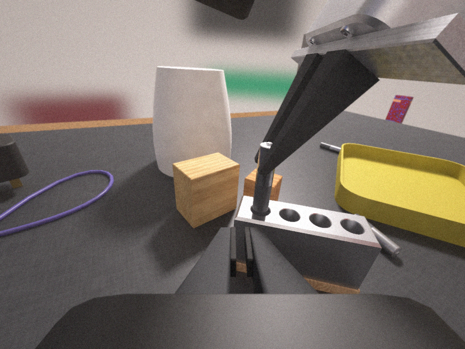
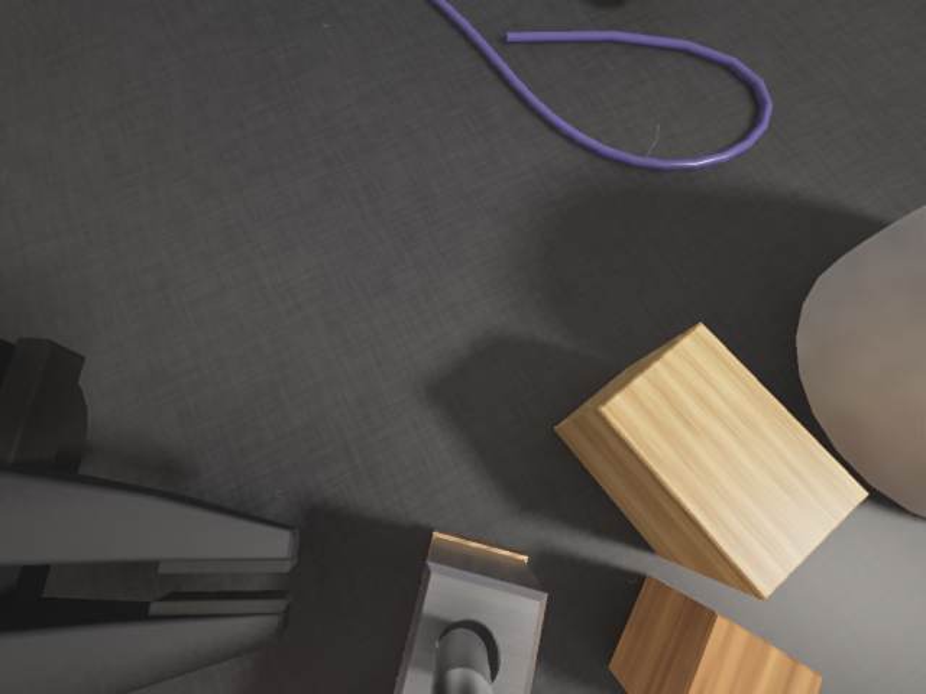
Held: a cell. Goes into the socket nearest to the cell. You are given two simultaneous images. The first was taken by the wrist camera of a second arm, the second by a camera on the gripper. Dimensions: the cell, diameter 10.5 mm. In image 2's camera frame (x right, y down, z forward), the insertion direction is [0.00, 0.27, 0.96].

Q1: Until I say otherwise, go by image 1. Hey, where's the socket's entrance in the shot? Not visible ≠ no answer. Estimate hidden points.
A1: [260, 209]
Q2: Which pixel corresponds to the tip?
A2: [260, 207]
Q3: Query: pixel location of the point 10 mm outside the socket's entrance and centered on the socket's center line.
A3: [262, 197]
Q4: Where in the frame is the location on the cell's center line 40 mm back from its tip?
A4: [268, 151]
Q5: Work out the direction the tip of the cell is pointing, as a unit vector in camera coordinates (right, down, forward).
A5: [-0.05, 0.88, 0.47]
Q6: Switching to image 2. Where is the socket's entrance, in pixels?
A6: [466, 656]
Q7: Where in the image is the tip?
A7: [461, 657]
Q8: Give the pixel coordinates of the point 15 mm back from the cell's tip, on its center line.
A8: [461, 692]
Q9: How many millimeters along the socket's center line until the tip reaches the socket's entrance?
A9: 2 mm
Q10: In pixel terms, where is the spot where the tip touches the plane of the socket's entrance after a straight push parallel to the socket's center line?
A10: [461, 652]
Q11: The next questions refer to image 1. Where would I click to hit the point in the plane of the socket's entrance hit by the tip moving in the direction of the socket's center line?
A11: [259, 210]
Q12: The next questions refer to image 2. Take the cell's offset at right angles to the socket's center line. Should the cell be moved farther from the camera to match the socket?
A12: Yes
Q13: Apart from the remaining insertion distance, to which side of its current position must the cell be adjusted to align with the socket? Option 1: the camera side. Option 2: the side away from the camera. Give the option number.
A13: 2
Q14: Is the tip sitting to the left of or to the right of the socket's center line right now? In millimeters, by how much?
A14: Left, 1 mm
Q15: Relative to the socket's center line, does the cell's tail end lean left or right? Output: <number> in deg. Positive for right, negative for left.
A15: 0
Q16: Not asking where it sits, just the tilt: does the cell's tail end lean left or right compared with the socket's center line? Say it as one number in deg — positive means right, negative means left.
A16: 0
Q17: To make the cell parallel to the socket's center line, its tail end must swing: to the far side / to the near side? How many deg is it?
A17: 0°
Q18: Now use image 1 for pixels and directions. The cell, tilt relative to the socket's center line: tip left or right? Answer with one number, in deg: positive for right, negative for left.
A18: 0
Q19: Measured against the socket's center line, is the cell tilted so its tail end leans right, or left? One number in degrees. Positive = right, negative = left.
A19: 0
